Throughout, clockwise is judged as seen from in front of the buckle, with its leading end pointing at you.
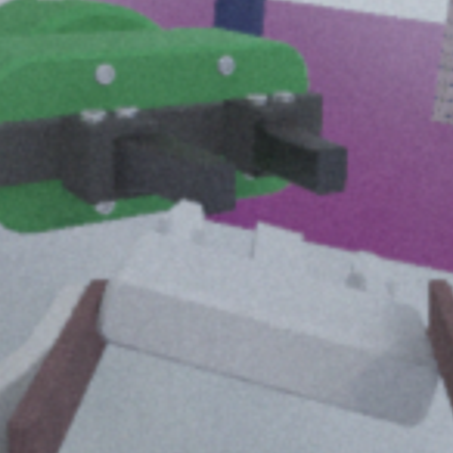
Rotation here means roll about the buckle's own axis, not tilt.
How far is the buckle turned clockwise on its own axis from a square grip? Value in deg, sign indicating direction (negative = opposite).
-16
